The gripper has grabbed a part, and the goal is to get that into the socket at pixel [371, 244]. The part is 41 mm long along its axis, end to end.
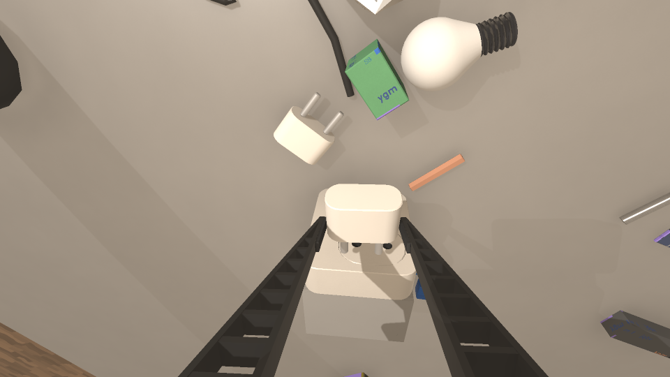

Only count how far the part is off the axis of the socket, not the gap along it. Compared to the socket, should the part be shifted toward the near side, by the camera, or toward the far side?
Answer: Toward the far side, 16.1 mm.
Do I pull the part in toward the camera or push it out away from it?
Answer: Push it out away from the camera, 16.1 mm.
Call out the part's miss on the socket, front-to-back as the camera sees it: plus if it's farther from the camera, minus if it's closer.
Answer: -16.1 mm
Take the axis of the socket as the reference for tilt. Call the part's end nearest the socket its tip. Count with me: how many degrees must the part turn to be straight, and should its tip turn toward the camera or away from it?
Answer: 6 degrees, toward the camera.
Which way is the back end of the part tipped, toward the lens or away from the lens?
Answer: Toward the lens
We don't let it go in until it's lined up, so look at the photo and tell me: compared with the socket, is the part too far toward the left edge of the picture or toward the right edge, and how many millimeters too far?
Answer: Toward the left edge, 5.8 mm
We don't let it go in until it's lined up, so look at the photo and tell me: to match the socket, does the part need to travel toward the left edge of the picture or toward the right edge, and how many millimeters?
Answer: Toward the right edge, 5.8 mm
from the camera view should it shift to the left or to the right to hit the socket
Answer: to the right
